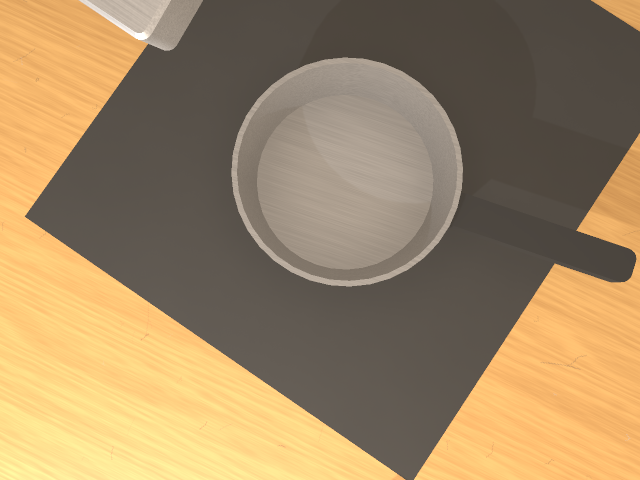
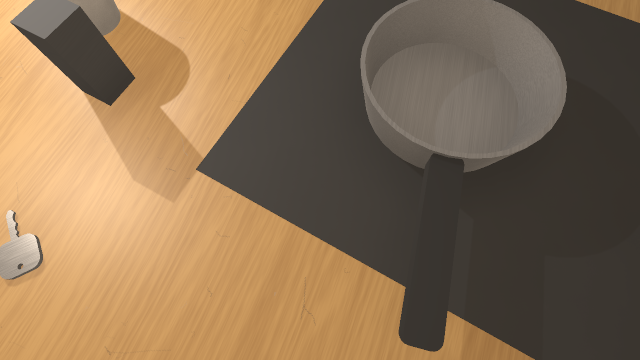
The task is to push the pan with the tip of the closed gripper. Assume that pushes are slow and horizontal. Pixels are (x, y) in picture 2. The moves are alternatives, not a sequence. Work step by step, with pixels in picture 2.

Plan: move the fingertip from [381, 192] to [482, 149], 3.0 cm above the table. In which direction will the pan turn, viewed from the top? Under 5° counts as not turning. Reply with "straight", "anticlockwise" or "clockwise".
Center of mass: [447, 100]
Looking along the push, its line passes 5.2 cm right of the center of mass.
Pushing on the right turns it counterclockwise.
Answer: anticlockwise

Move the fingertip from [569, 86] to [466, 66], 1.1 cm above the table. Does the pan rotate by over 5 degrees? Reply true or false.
Center of mass: [447, 100]
Looking along the push, its line passes 4.1 cm right of the center of mass.
Pushing on the right turns it counterclockwise.
Answer: true
